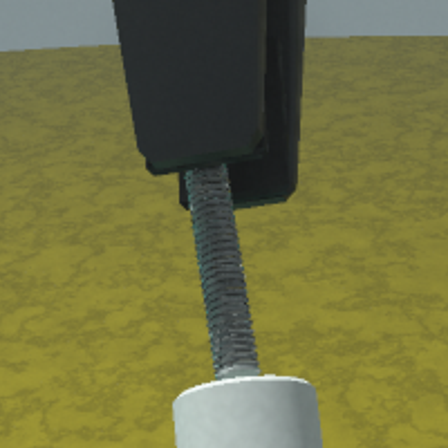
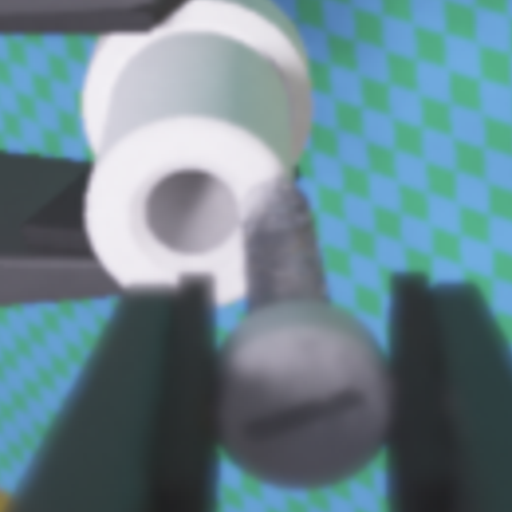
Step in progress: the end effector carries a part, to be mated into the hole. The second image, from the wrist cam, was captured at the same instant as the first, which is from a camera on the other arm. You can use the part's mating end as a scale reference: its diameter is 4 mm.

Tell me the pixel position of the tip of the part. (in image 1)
(238, 376)
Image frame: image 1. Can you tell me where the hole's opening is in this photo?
(243, 393)
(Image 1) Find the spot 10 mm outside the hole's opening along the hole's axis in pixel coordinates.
(231, 275)
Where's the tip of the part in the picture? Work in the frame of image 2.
(274, 212)
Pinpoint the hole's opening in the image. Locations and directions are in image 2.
(191, 218)
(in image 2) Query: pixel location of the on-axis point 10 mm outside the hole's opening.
(186, 297)
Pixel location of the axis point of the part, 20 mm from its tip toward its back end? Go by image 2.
(297, 365)
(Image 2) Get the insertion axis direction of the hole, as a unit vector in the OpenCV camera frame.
[-0.03, -0.17, 0.98]
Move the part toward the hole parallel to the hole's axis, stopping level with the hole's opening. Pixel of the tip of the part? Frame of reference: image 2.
(273, 192)
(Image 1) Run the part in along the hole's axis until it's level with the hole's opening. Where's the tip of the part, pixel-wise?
(241, 407)
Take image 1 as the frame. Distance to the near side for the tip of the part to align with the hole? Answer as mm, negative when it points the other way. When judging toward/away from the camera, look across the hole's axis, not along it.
4.7
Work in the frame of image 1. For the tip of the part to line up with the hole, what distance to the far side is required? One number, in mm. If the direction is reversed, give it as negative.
-4.7
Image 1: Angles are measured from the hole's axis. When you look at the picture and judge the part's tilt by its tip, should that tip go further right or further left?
The tip should go further left.
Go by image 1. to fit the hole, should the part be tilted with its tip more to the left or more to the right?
left
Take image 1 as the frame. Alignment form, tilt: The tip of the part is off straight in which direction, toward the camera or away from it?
The tip is off straight by 3° toward the camera.
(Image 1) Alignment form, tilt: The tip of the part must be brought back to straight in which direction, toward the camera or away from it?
The tip must be brought back 3° away from the camera.
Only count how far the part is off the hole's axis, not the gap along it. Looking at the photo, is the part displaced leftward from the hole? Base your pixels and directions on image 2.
No
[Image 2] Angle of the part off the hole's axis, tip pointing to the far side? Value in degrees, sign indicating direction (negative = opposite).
4
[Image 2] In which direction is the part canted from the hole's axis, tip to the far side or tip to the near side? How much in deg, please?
Far side, 4°
